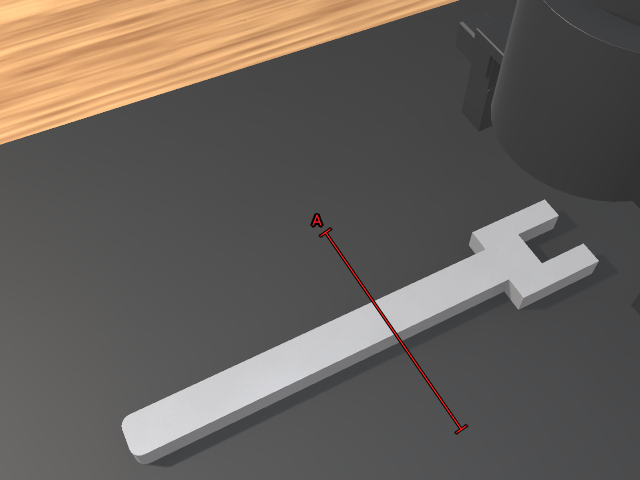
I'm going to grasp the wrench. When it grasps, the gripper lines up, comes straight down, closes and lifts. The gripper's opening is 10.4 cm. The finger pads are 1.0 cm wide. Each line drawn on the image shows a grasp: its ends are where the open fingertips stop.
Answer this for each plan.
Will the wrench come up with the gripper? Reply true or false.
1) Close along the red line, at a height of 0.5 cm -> true
